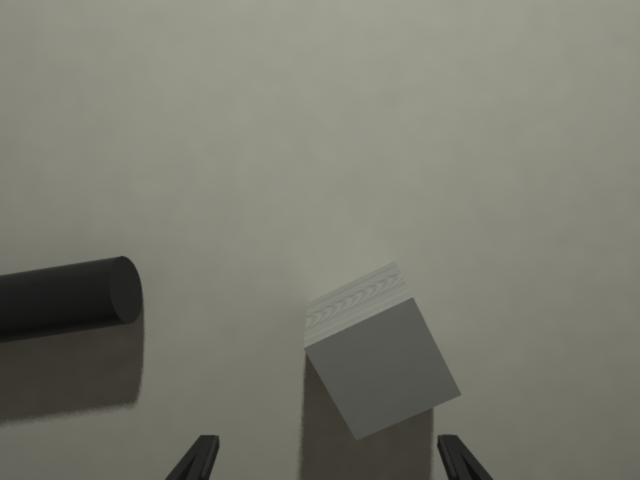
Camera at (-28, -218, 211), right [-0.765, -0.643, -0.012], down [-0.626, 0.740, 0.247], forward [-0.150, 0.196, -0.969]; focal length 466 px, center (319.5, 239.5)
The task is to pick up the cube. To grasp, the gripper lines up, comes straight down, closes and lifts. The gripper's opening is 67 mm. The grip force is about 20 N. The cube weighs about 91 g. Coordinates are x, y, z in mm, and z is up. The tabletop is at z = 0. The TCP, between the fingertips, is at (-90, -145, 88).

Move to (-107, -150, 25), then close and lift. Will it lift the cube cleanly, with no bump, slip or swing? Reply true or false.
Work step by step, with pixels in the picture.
Open fingertips: (286, 361) and (438, 360)
Their height above the table: 25 mm
Way in: a finger hits the cube at (454, 383).
Answer: false

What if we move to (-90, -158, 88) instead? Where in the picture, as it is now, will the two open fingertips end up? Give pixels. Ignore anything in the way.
(243, 415) and (466, 415)

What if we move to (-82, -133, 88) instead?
(174, 452) and (390, 452)
